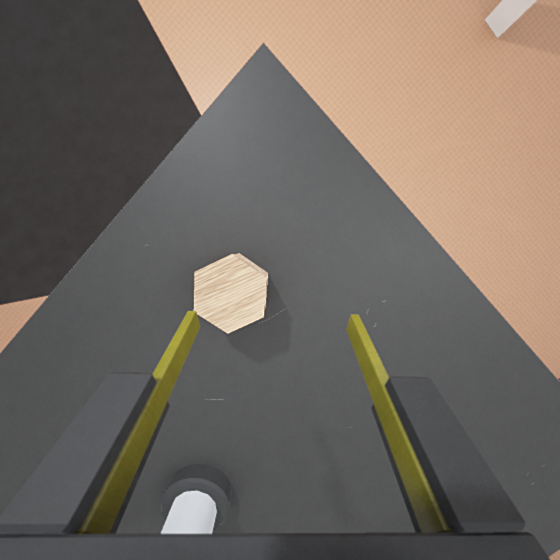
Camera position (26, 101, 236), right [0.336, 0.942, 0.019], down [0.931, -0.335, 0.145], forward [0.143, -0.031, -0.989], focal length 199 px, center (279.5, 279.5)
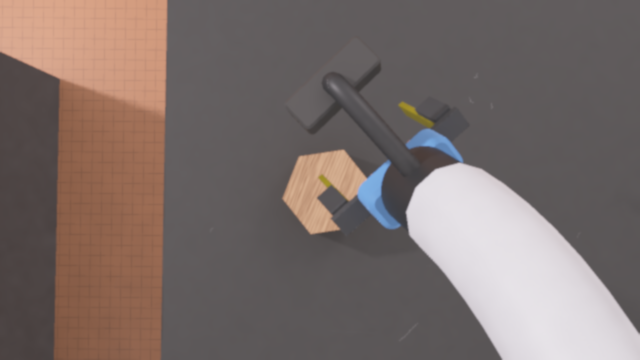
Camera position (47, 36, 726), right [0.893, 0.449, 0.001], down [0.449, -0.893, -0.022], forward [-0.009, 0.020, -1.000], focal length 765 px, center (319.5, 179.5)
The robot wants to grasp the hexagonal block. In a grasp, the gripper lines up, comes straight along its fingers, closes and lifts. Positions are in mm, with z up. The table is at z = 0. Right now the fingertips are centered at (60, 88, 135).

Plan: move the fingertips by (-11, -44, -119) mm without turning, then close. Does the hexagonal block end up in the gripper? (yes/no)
yes
